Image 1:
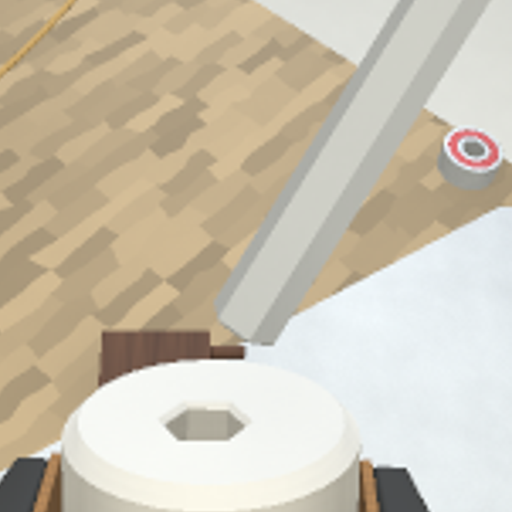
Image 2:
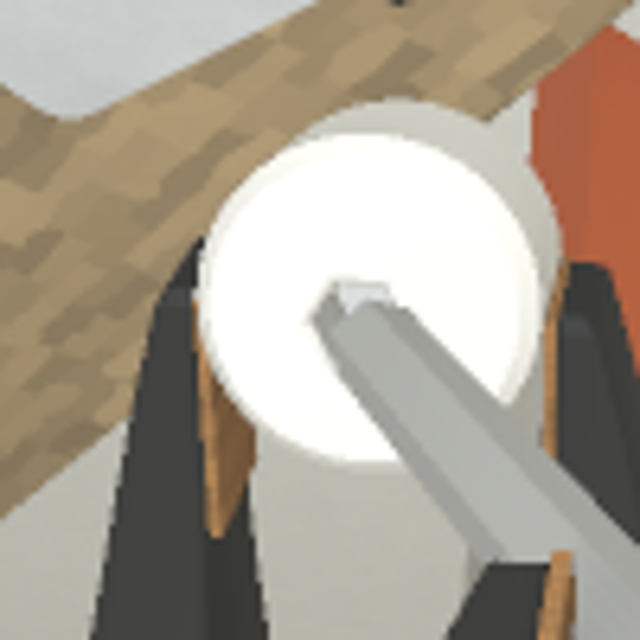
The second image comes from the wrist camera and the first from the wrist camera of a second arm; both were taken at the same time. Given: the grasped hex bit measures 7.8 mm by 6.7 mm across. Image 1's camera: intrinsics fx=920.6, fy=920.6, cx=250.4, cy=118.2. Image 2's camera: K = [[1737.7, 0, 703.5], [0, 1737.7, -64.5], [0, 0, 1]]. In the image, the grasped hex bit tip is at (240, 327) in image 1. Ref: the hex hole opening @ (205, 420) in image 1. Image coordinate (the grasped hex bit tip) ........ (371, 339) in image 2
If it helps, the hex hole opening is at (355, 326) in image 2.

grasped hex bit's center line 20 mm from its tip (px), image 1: (341, 166)
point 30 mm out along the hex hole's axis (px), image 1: (207, 134)
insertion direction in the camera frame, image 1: [-0.02, 0.99, 0.15]
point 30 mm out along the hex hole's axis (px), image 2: (252, 469)
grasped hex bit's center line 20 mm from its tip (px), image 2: (449, 430)
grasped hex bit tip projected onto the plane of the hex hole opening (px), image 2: (395, 303)
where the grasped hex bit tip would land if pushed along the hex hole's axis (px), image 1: (239, 410)
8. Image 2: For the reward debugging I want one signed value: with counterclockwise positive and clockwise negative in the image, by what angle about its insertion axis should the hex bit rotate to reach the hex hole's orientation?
18°
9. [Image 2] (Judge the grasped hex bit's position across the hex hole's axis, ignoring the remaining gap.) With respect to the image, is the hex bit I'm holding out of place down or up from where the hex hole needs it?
up
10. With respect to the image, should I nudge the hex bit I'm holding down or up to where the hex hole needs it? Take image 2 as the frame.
down
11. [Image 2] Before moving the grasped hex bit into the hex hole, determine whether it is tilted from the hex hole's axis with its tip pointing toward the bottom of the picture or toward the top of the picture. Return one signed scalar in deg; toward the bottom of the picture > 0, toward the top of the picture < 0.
-1
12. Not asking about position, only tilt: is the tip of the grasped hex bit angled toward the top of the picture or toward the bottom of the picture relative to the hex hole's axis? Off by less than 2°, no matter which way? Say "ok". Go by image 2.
ok
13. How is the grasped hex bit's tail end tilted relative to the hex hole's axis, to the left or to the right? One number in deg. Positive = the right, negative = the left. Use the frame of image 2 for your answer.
+30
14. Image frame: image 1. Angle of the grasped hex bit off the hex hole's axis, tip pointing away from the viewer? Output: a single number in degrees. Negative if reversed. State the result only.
+1
